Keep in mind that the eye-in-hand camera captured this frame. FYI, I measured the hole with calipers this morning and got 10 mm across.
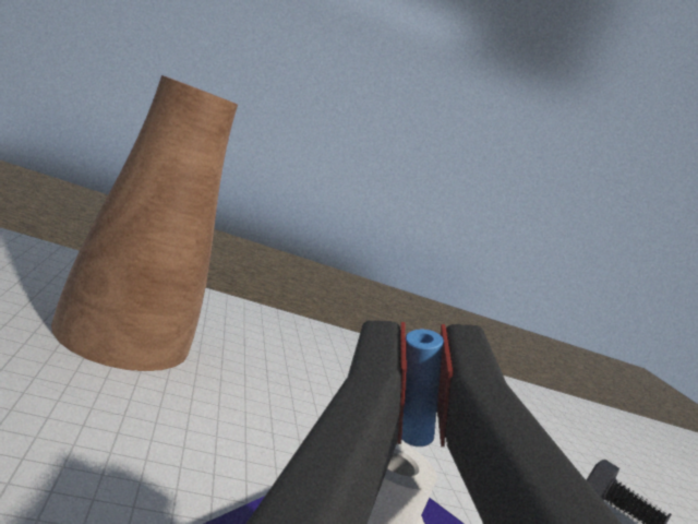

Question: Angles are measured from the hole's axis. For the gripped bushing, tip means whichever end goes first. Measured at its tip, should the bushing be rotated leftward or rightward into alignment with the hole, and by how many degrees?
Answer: Leftward, 15°

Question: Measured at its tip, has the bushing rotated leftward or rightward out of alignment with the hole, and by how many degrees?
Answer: Rightward, 15°

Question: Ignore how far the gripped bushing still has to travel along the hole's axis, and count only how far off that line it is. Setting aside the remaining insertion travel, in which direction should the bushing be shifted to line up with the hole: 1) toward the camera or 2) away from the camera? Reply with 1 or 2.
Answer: 1

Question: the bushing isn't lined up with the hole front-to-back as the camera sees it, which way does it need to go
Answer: forward, toward the camera

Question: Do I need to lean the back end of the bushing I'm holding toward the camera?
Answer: No.

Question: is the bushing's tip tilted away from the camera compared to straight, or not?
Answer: yes

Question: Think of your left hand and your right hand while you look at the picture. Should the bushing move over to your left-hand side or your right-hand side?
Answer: It should move over to the left-hand side.

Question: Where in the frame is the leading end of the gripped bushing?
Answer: [417, 435]

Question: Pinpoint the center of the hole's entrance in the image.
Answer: [397, 460]

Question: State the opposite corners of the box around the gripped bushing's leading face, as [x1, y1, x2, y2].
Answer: [399, 423, 434, 447]

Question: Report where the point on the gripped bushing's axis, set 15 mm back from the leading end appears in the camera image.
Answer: [420, 384]

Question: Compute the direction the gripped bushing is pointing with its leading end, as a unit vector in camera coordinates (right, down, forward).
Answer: [-0.01, 0.92, 0.39]

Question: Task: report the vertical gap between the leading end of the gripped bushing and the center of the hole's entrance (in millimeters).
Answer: 6.9 mm

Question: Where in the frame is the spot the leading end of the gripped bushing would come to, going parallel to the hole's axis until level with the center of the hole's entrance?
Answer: [406, 458]

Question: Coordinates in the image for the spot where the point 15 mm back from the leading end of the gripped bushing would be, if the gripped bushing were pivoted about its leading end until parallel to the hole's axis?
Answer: [440, 382]
